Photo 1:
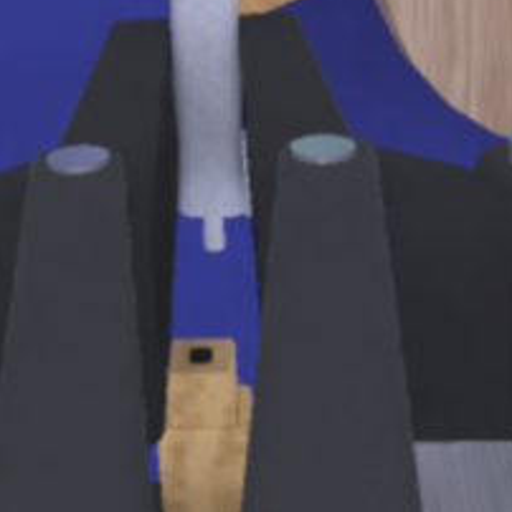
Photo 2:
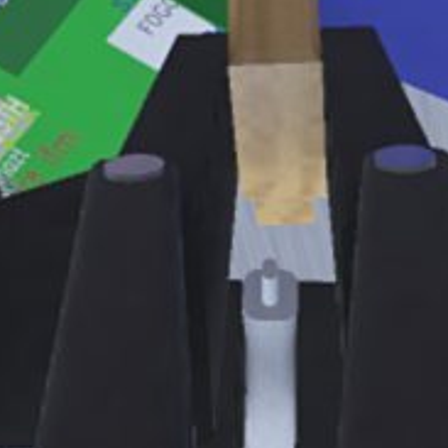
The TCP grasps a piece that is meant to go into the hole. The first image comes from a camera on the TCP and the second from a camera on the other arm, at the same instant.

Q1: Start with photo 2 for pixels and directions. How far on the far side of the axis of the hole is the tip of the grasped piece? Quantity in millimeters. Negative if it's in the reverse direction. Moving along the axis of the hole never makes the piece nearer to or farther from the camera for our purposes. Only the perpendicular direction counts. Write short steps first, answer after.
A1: Photo 2: tip at [269, 268], hole at [285, 199]
Photo 1: tip at [214, 243], hole at [200, 355]
Let g be the gap along the axis, d the offset away from photo 2's camera, and s the offset to the right in photo 2
s ≈ -2.6 mm
In photo 2 it looks 8.9 mm out along the axis: 0.63 g - 0.77 d - 0.01 s = 8.9
In photo 1 it looks 11.8 mm out along the axis: 0.88 g + 0.47 d + 0.06 s = 11.8
Solving: g = 13.7 mm, d = -0.3 mm
Answer: -0.3
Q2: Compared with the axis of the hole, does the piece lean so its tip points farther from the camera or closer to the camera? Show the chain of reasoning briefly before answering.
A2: Tip at [269, 268]
30 mm back along its center line: [272, 403]
If it were straight, that would be at [279, 393]
The difference has a component of 9.0 px closer to the camera
At about 6.19 px/mm, that's 9.0 / 6.19 = 1.5 mm
Its rear end leans asin(1.5 / 30) = 3° that way, so its tip points farther from the camera
Answer: farther
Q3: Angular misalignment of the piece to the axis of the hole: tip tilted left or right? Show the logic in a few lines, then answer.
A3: Tip at [269, 268]
30 mm back along its center line: [272, 403]
If it were straight, that would be at [279, 393]
The difference has a component of 8.0 px left
At about 6.84 px/mm, that's 8.0 / 6.84 = 1.2 mm
Its rear end leans asin(1.2 / 30) = 2° that way, so its tip points right
Answer: right
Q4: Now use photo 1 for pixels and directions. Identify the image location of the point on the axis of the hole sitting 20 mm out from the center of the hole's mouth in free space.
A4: [186, 189]
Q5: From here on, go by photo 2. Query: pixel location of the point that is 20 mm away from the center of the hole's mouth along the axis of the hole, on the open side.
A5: [291, 294]
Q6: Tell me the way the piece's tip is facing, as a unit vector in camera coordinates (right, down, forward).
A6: [-0.05, -0.80, -0.59]
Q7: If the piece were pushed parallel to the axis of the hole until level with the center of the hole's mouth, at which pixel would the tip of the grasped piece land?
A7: [264, 202]
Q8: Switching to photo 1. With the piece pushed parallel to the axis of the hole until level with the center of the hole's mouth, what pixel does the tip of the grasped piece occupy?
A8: [223, 356]
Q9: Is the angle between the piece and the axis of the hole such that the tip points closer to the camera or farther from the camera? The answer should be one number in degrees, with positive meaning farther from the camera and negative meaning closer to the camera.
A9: 3
